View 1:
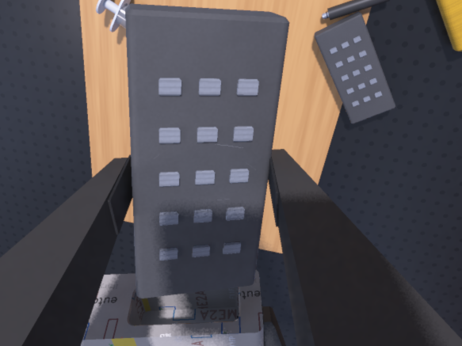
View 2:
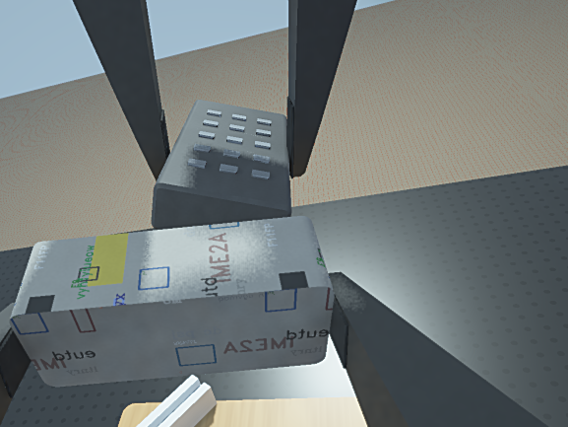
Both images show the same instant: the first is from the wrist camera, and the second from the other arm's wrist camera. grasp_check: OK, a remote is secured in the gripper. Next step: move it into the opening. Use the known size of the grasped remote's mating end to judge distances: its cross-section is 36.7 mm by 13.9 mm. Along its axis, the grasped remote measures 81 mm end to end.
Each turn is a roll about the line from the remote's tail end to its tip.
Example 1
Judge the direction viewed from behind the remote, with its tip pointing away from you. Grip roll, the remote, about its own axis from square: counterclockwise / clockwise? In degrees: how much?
13 degrees counterclockwise
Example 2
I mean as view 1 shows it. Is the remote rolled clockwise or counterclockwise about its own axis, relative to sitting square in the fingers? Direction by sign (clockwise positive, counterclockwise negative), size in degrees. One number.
-13
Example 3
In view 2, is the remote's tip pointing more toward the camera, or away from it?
toward
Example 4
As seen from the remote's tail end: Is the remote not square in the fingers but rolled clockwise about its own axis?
no
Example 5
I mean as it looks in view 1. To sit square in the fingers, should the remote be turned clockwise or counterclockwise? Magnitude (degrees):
13 degrees clockwise
